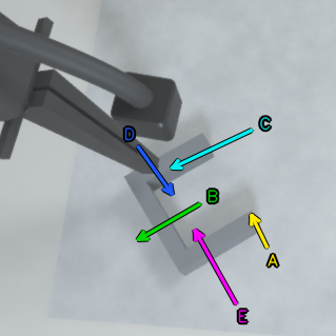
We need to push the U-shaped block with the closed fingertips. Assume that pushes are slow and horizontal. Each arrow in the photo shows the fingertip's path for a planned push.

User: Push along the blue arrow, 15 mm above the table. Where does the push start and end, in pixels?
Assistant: From (138, 146) to (171, 193)

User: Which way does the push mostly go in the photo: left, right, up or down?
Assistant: down

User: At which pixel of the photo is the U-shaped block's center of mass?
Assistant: (184, 210)

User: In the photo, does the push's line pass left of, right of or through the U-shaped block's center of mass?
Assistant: Through it

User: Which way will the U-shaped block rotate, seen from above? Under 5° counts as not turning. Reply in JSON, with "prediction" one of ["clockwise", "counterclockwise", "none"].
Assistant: {"prediction": "none"}
